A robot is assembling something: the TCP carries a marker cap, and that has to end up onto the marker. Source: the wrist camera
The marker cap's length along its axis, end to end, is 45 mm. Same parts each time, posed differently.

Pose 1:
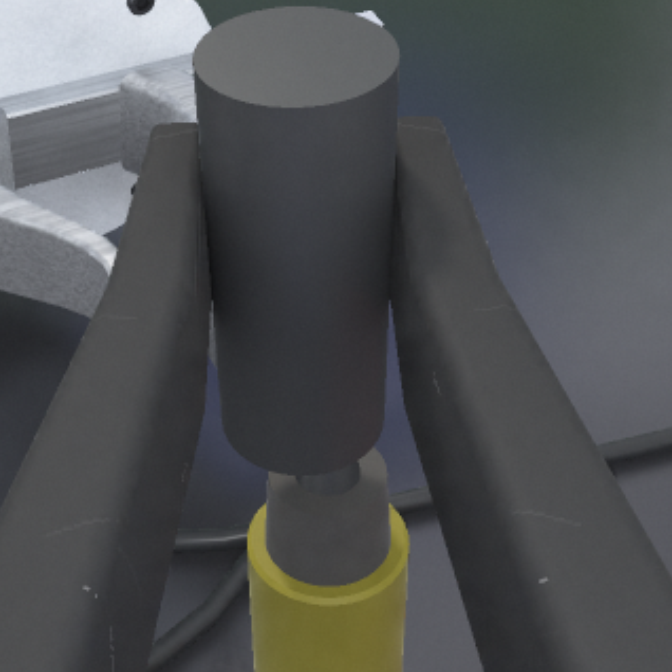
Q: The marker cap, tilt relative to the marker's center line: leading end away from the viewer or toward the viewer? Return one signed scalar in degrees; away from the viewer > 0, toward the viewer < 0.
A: 3

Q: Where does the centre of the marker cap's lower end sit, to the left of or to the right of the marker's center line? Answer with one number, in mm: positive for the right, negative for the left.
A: -2.8

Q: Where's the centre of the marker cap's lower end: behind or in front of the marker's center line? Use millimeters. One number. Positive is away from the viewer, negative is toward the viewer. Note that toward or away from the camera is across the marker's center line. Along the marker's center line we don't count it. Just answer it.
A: -0.5

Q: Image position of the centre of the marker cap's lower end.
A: (302, 416)

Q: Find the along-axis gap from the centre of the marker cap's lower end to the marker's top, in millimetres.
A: 1.8 mm

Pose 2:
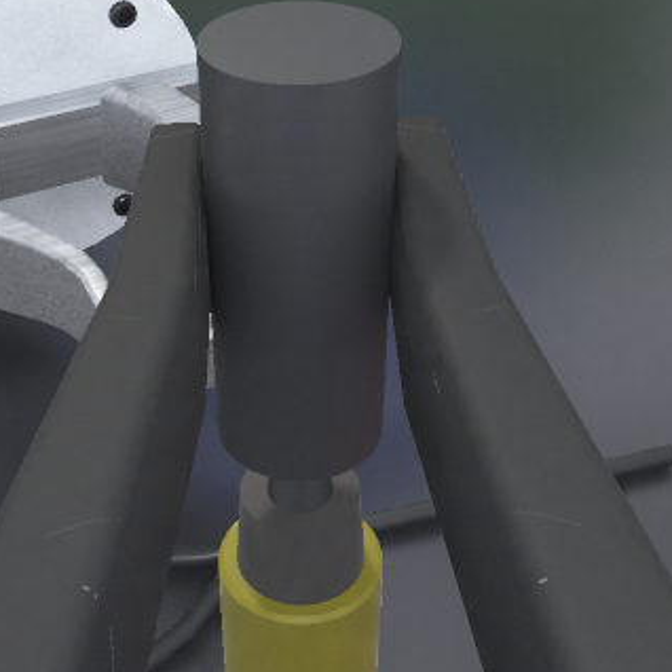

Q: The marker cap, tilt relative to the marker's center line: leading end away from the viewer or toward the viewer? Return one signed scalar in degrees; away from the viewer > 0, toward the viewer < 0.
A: 0

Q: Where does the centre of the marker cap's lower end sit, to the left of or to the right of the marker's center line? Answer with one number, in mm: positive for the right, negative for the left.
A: 0.0

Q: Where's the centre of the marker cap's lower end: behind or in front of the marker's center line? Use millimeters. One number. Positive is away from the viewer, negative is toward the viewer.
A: 0.0

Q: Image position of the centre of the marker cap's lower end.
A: (299, 424)

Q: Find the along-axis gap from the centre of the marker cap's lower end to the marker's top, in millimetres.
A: 2.4 mm

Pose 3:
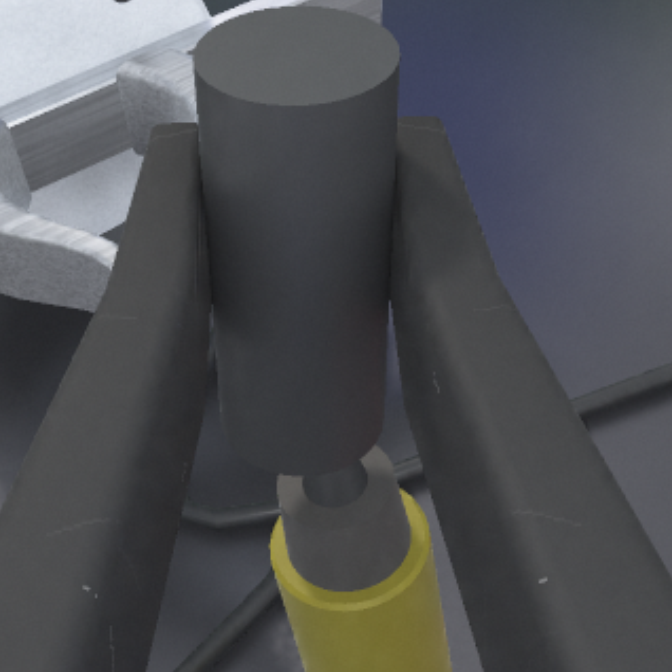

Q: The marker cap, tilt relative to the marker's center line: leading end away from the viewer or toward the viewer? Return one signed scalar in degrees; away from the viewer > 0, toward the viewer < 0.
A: -1

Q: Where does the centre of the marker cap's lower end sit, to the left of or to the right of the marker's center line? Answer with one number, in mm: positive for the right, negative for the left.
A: -1.9

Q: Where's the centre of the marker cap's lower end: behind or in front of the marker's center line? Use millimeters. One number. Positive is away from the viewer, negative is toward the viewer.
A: 1.3

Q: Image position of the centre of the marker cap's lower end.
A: (302, 416)

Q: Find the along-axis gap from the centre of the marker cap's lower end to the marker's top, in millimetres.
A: 3.1 mm

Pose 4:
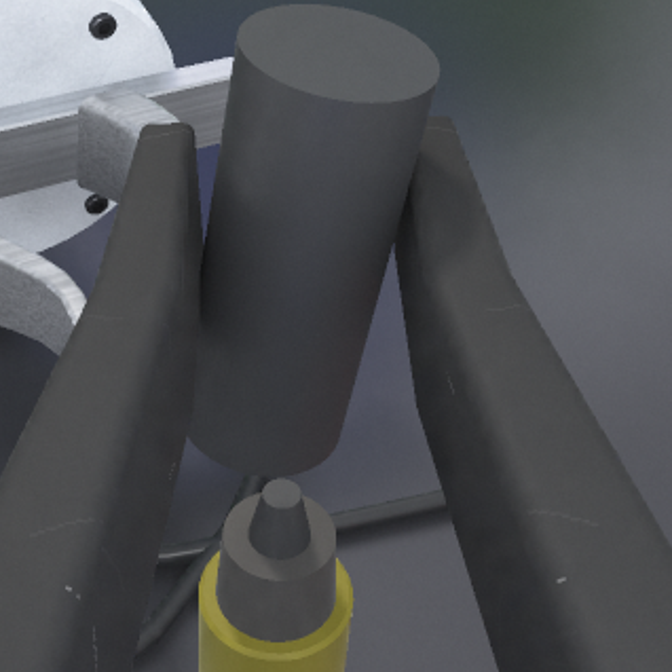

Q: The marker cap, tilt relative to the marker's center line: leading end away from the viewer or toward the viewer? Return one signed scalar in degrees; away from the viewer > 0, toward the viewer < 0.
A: -1

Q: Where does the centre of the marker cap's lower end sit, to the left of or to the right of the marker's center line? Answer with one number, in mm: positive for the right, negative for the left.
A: -2.9

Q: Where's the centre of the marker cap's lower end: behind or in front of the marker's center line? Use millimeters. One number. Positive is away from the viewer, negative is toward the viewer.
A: -0.3

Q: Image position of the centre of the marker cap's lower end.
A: (260, 417)

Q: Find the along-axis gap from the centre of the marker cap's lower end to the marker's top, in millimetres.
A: 12.6 mm

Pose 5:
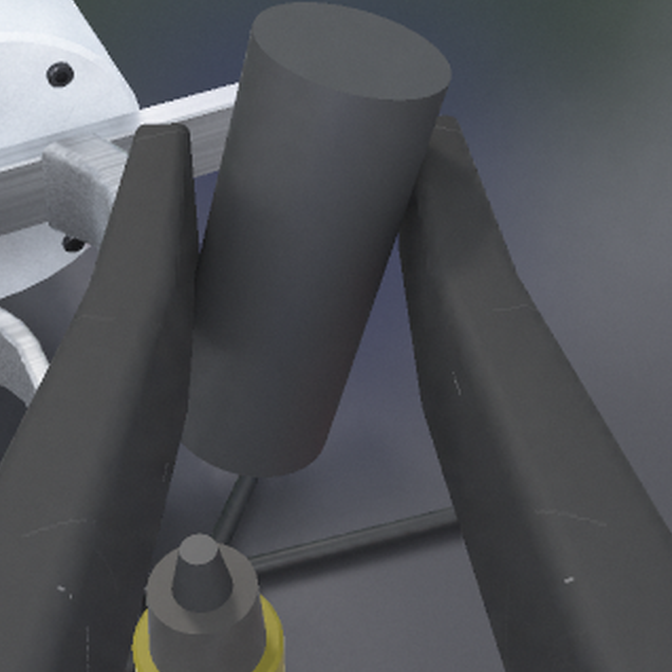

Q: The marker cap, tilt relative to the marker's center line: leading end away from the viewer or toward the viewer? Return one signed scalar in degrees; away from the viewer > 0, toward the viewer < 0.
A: -2

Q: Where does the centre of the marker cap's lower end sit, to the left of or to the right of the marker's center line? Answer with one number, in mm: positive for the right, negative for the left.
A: 6.7

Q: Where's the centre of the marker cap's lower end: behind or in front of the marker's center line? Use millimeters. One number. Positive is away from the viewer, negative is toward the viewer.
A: 0.6

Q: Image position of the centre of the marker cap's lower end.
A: (246, 418)

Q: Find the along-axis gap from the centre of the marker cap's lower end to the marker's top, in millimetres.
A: 20.8 mm
